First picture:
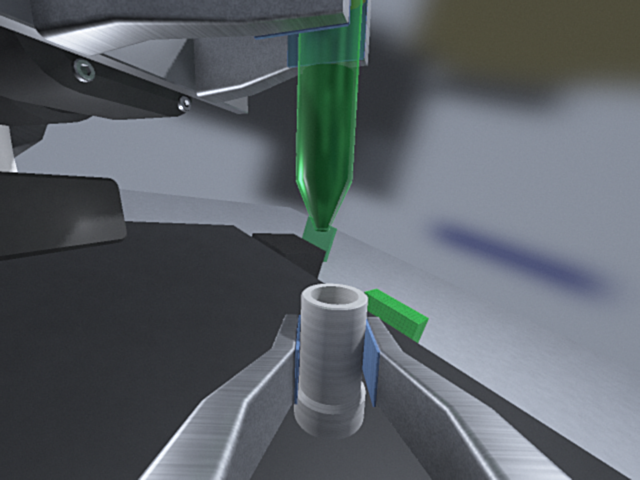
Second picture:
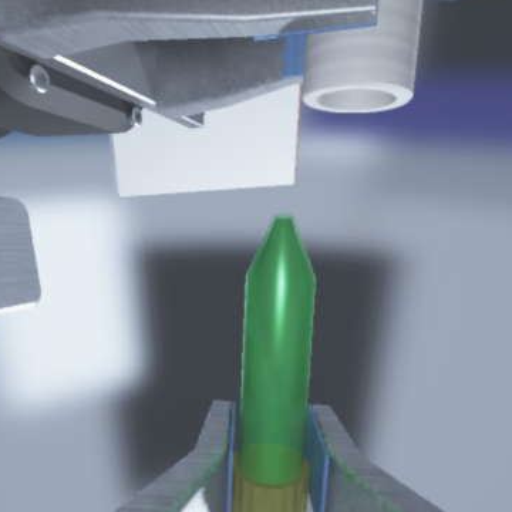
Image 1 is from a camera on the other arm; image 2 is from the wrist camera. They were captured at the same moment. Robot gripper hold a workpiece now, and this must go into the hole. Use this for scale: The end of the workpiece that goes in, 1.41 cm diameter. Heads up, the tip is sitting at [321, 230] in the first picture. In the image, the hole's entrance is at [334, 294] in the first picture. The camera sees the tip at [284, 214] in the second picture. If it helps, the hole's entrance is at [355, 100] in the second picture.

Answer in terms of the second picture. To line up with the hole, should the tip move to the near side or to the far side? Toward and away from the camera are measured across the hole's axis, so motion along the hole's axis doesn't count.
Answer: far side

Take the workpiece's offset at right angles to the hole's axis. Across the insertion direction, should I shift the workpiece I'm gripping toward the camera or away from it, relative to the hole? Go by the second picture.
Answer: I should shift it away from the camera.

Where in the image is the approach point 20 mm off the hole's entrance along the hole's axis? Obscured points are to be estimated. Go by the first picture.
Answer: [337, 231]

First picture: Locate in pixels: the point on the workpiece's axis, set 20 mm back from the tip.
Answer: [325, 150]

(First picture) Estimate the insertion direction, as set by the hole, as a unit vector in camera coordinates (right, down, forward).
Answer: [-0.03, 0.98, 0.20]

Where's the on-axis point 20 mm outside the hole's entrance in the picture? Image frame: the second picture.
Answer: [346, 205]

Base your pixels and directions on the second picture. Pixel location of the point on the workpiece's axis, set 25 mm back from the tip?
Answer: [277, 335]

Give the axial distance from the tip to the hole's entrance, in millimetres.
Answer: 22.2

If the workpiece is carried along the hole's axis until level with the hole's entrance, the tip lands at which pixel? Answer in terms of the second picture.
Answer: [291, 96]

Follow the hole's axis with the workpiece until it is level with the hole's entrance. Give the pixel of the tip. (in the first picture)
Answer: [318, 310]
